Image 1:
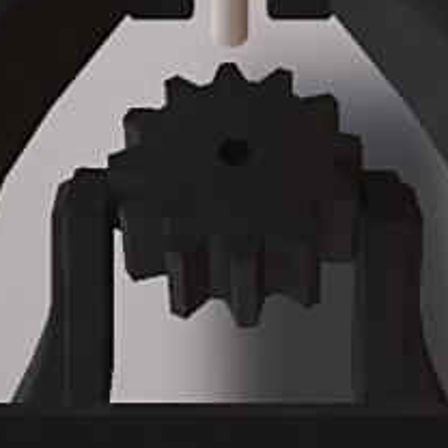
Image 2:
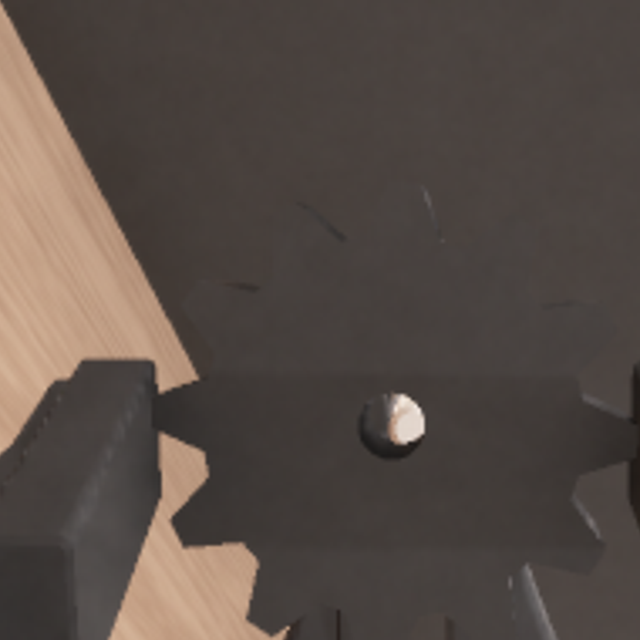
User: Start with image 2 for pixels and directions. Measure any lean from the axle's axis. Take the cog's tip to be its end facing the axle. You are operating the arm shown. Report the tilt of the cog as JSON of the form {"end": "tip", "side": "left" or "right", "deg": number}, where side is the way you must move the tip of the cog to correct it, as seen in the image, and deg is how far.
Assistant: {"end": "tip", "side": "left", "deg": 2}
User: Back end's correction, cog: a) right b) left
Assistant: a
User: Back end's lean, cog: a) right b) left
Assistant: b
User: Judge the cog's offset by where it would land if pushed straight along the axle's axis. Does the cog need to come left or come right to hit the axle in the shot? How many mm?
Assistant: Right, 0.9 mm
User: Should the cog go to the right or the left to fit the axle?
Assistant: It should go to the right.
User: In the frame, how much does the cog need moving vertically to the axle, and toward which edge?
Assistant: 3.9 mm, toward the bottom edge
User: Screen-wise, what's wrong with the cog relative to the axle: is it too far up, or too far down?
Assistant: It's too far up on the screen.
